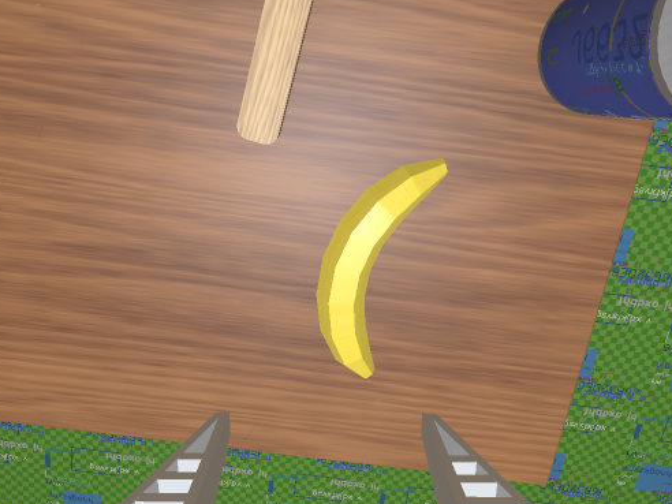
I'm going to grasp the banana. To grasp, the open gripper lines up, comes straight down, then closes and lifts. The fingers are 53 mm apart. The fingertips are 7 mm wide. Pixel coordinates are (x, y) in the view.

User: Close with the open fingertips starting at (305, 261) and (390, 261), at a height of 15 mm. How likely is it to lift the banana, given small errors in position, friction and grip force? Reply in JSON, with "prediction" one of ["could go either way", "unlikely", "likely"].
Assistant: {"prediction": "could go either way"}
